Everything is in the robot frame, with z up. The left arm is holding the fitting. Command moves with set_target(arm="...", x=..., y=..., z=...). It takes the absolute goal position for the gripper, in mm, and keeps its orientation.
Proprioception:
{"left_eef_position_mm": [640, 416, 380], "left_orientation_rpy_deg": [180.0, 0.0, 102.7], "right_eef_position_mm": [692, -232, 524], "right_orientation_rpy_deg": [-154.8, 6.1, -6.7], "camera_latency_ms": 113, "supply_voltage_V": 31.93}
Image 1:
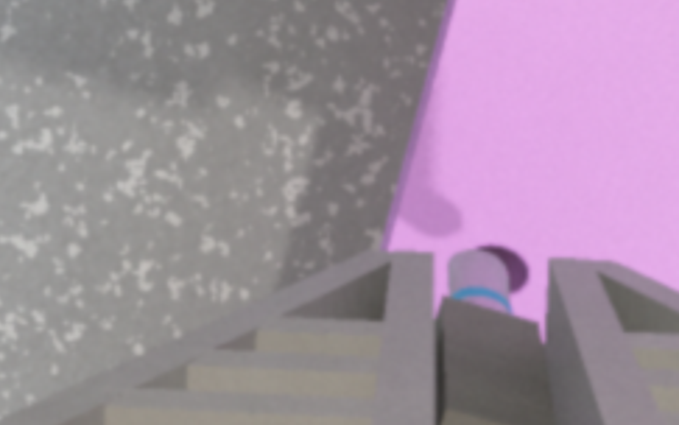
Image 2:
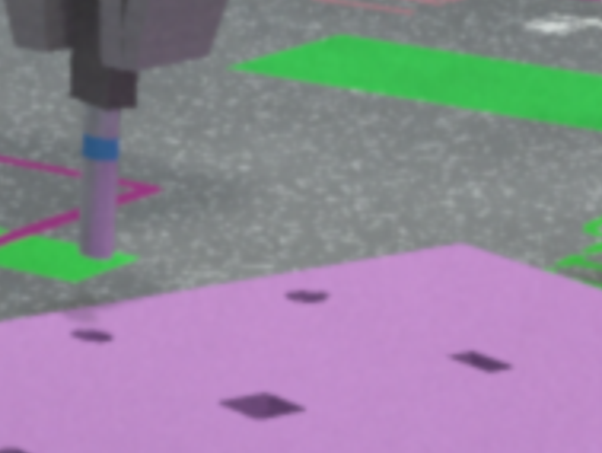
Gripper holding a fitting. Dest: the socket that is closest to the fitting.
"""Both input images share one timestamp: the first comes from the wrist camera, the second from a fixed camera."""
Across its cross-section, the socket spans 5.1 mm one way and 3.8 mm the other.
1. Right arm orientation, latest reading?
[-154.8, 6.1, -6.7]
